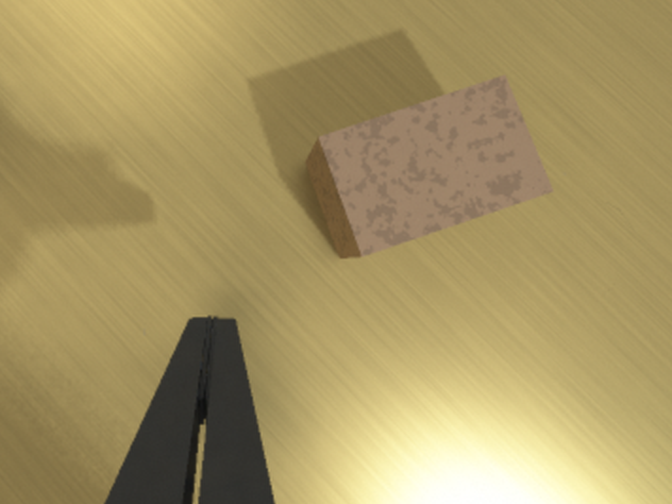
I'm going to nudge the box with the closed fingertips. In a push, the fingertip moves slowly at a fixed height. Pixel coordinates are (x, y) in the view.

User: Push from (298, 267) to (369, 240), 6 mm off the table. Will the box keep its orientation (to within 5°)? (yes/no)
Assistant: no
